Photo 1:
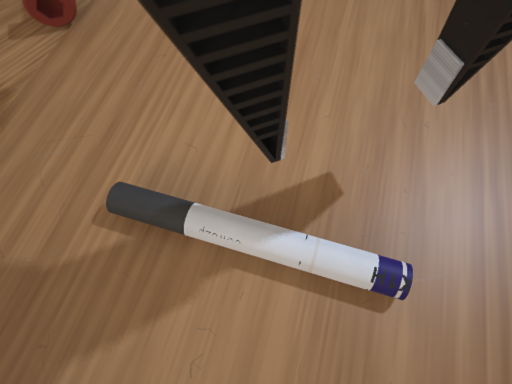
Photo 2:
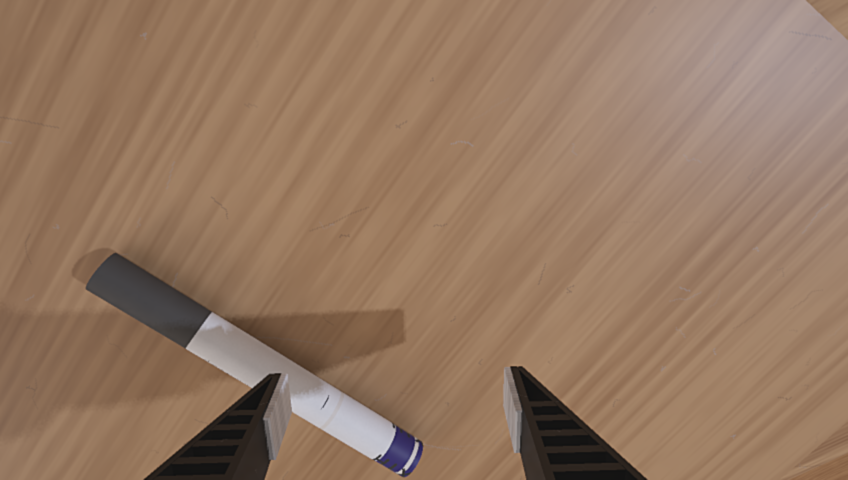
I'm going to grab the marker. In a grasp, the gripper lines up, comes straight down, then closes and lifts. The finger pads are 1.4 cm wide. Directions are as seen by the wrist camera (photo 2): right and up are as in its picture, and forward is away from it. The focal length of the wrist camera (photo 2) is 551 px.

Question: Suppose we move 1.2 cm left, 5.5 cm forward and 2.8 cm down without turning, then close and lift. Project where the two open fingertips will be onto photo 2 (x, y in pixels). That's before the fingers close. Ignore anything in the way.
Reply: (293, 423) and (454, 418)

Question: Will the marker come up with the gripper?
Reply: Yes.

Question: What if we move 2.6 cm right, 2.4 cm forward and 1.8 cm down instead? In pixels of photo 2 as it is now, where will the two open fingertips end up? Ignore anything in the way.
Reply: (379, 423) and (566, 417)

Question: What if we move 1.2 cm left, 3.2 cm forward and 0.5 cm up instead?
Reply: (279, 354) and (458, 349)

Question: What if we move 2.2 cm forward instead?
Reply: (305, 374) and (494, 369)

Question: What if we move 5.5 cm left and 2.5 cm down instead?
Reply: (112, 474) and (325, 468)

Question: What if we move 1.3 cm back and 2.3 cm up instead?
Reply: (278, 323) and (510, 316)
